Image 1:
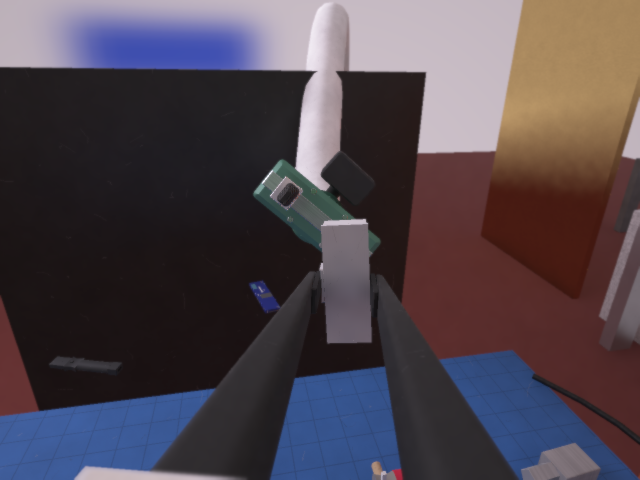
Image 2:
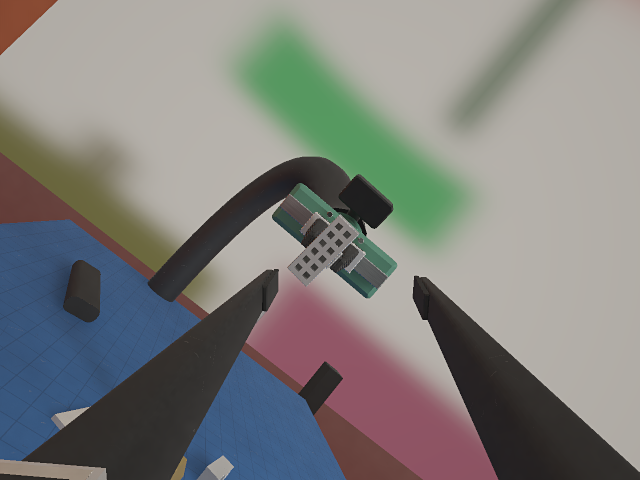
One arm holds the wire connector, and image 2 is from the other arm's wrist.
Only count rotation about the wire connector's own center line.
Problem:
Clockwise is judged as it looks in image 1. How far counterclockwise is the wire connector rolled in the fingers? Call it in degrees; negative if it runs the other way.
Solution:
4.8
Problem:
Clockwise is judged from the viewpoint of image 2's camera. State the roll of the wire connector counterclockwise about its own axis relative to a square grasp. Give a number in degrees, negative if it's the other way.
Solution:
-4.8
